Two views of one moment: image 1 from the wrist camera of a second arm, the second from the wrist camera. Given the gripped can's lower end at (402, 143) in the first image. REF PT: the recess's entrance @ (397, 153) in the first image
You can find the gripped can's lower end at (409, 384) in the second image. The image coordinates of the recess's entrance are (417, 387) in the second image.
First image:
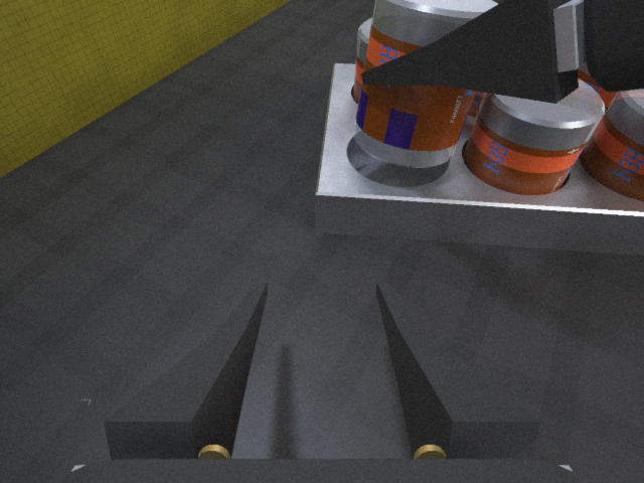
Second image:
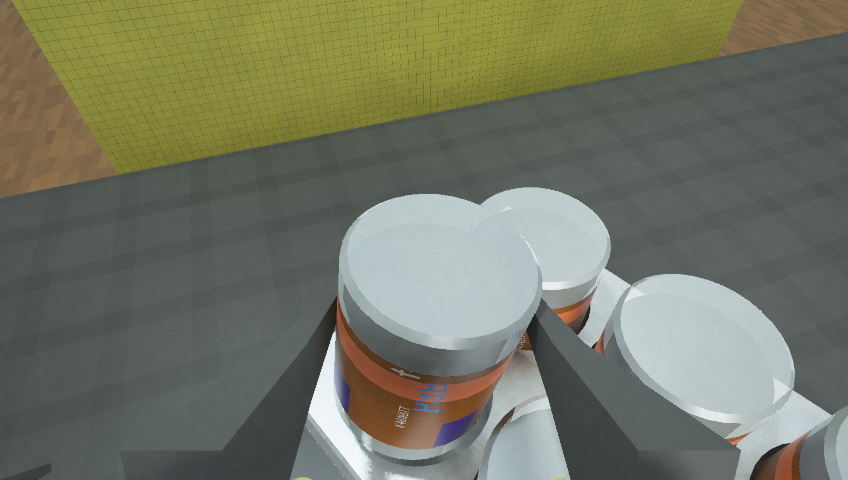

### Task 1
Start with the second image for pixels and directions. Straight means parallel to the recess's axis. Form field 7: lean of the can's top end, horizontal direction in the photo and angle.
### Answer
Right, 10°
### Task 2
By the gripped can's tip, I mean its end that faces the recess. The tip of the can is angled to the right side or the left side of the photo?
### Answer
It is angled to the left side.
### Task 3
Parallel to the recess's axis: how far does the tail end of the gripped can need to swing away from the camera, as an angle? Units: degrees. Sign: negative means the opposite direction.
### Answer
-2
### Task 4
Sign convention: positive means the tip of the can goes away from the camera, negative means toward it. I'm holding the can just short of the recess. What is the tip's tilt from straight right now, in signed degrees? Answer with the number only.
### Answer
-2
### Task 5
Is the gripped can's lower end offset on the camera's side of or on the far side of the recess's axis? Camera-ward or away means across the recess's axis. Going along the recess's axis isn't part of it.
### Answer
Camera's side
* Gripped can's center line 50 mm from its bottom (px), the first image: (426, 51)
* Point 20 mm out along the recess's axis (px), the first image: (402, 124)
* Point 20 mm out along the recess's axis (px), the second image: (416, 363)
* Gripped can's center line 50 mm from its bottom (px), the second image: (430, 307)
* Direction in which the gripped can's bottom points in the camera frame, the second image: [-0.16, 0.70, 0.69]
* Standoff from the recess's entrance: 11.0 mm
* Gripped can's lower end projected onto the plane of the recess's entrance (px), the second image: (410, 397)
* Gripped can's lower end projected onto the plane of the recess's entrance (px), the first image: (399, 158)
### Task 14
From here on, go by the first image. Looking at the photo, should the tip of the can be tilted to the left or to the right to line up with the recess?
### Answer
To the right.
